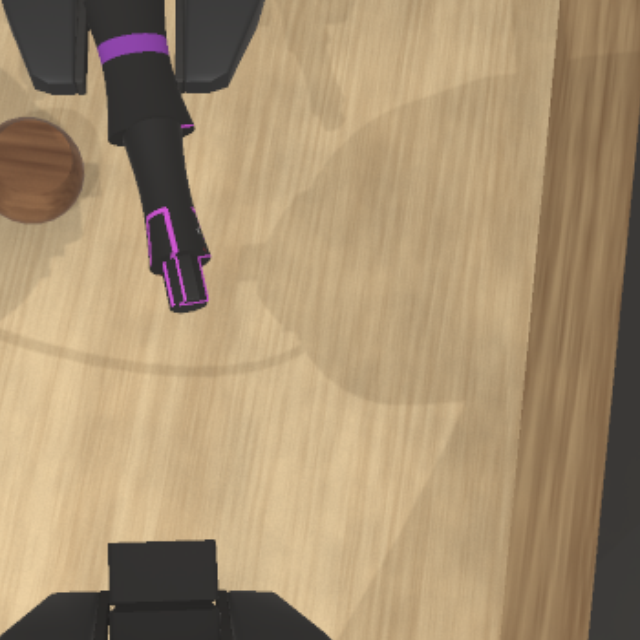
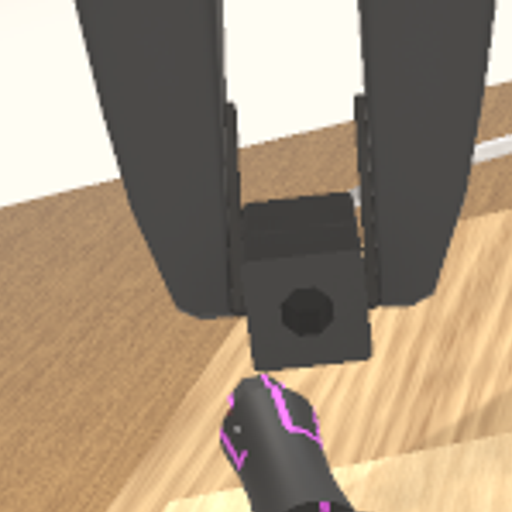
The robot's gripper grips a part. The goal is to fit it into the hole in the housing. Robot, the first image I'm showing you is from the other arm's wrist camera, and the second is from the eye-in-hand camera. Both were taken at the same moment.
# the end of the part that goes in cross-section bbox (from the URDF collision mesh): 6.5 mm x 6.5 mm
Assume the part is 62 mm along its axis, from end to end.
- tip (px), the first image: (189, 306)
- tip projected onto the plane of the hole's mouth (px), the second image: (256, 263)
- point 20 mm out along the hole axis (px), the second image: (312, 379)

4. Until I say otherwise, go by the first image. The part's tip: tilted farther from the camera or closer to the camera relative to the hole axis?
farther

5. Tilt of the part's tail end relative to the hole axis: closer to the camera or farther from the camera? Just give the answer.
closer

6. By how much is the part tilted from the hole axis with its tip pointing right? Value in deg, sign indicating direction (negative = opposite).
9
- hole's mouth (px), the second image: (307, 312)
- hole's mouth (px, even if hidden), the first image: (160, 546)

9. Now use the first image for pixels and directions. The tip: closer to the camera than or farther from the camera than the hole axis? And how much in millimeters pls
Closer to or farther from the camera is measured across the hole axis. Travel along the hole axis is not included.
closer, 7.6 mm
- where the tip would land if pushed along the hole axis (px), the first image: (201, 540)
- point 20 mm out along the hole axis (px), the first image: (156, 428)
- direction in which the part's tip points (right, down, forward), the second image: [-0.22, -0.29, 0.93]
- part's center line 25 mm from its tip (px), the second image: (298, 508)
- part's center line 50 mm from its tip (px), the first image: (134, 55)
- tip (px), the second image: (257, 400)
